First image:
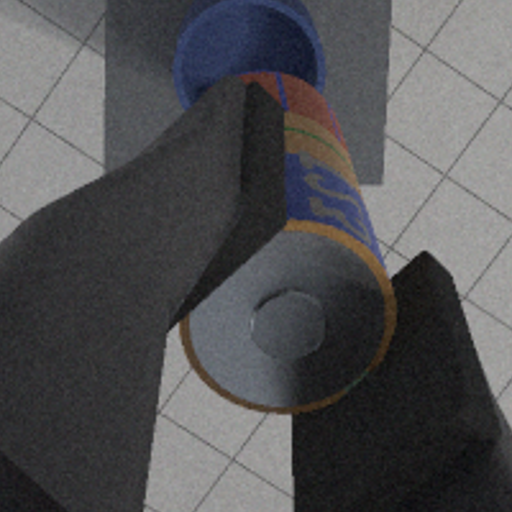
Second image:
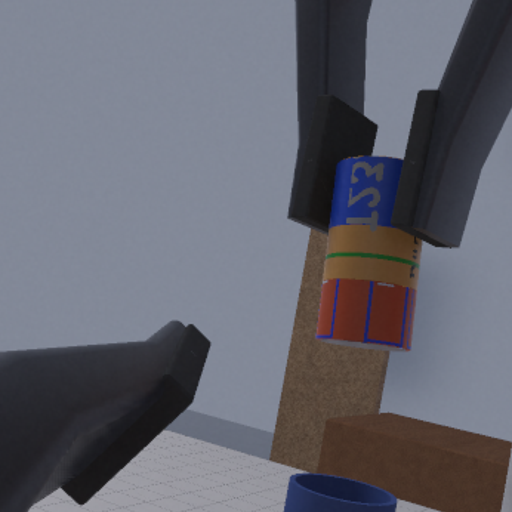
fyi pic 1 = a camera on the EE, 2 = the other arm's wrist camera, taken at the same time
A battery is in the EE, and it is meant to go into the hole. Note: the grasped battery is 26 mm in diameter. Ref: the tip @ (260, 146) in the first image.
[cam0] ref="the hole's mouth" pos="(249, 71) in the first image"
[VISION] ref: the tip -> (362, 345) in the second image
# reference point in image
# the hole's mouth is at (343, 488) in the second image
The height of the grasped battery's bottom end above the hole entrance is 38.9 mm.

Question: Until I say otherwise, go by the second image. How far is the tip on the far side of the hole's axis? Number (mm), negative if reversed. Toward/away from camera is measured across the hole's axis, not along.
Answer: 1.7

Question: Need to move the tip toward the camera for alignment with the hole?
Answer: Yes

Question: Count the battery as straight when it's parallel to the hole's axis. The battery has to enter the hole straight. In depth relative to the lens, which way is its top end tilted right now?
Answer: Away from the lens

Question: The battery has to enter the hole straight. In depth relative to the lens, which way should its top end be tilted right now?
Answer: Toward the lens

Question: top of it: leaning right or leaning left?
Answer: left

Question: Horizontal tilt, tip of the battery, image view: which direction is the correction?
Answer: Left
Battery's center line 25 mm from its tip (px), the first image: (272, 220)
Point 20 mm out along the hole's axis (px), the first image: (251, 100)
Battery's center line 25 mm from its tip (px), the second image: (373, 256)
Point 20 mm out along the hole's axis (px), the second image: (356, 415)
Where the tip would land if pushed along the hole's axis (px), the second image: (337, 485)
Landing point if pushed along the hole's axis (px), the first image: (255, 81)
